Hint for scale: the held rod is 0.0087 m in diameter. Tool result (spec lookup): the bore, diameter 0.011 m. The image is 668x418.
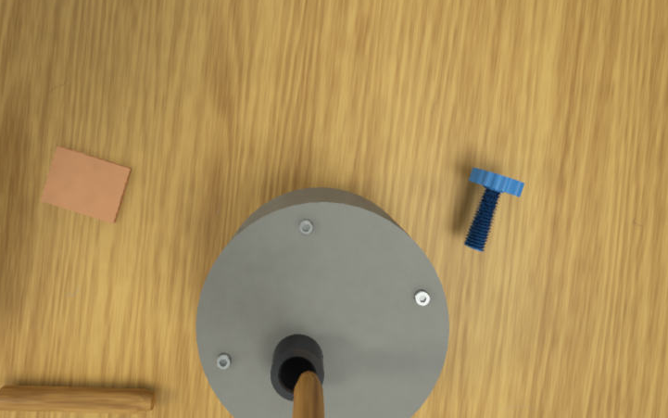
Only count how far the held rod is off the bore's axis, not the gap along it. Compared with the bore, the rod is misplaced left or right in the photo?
Right
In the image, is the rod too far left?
No
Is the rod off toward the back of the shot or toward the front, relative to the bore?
Toward the back
